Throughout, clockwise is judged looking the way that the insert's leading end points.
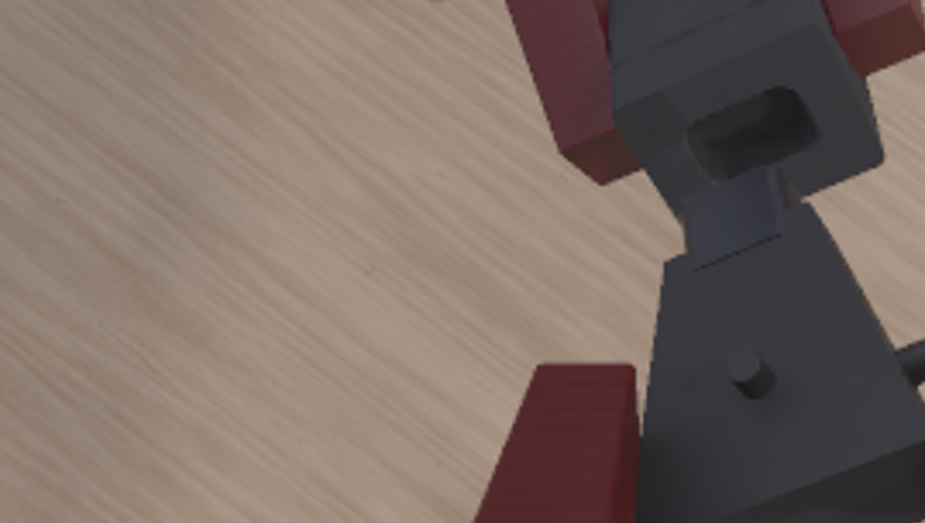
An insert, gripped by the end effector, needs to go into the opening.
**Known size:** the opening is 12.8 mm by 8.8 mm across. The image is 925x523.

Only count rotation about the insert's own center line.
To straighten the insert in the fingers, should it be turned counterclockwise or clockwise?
Clockwise
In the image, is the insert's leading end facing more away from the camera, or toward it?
Away
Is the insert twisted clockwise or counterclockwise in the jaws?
Counterclockwise
